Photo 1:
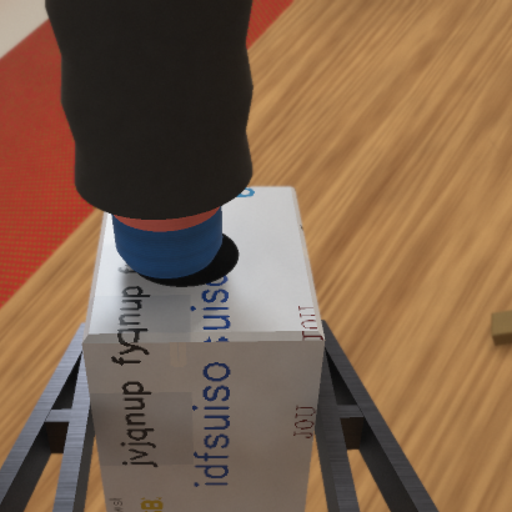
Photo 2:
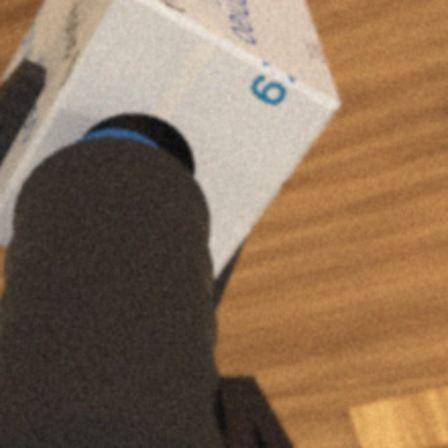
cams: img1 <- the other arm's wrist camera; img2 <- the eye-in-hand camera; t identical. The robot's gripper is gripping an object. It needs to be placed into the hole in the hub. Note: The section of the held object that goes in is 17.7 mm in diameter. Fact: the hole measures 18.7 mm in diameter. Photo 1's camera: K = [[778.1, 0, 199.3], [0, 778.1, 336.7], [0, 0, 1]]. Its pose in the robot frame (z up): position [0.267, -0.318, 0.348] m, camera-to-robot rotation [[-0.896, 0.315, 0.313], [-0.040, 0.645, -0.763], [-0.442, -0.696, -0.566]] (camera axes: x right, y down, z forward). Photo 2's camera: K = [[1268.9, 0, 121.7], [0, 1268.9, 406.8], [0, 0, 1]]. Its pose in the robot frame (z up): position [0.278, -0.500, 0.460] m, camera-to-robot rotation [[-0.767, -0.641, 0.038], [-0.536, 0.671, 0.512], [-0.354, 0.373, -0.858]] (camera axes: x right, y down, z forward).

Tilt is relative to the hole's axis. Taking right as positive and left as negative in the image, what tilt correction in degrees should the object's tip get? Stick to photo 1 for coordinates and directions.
-2°
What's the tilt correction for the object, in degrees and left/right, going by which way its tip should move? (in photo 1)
2° left
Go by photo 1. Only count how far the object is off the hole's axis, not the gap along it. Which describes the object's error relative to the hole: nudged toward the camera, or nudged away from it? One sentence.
It's nudged toward the camera.
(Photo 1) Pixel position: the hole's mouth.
[183, 254]
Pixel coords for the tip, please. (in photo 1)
[169, 250]
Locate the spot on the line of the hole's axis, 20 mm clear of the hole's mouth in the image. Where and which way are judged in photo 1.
[180, 145]
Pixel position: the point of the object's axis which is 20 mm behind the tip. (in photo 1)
[161, 140]
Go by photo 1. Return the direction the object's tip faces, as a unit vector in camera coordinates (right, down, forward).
[0.04, 0.75, 0.66]
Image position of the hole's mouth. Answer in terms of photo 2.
[132, 171]
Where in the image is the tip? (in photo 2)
[114, 177]
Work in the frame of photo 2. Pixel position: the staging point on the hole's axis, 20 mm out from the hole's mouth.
[135, 239]
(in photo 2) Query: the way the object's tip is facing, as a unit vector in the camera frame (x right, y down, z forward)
[0.02, -0.61, 0.79]
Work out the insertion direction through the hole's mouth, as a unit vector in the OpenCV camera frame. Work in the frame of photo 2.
[-0.01, -0.61, 0.79]
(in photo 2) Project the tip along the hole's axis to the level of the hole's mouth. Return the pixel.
[114, 172]
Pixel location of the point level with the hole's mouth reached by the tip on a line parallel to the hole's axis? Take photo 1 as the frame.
[170, 259]
